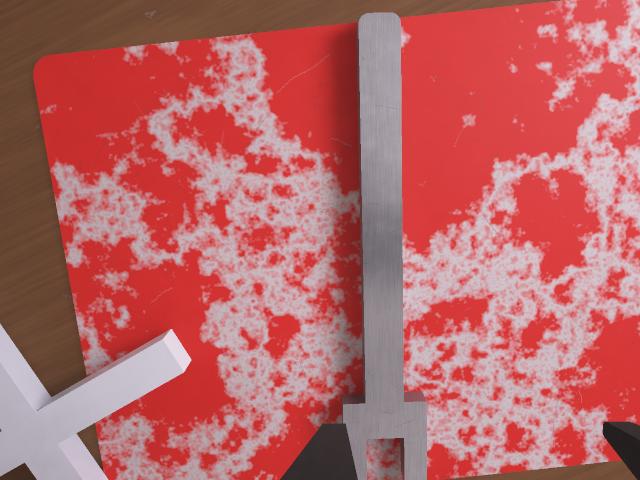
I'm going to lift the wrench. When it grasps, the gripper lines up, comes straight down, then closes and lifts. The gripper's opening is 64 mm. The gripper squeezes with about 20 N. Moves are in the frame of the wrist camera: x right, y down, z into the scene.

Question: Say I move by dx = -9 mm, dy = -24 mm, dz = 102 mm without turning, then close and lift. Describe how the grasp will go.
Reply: It's held firmly, and lifts cleanly.

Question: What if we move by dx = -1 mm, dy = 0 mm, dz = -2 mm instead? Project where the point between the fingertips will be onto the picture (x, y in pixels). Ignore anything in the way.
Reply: (471, 431)

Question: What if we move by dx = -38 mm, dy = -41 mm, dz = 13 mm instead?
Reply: (320, 260)

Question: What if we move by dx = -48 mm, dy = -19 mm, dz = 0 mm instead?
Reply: (280, 349)

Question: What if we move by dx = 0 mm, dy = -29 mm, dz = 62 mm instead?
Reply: (424, 288)

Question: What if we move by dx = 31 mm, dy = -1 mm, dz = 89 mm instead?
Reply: (486, 350)

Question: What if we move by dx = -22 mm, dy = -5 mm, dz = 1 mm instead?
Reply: (385, 409)
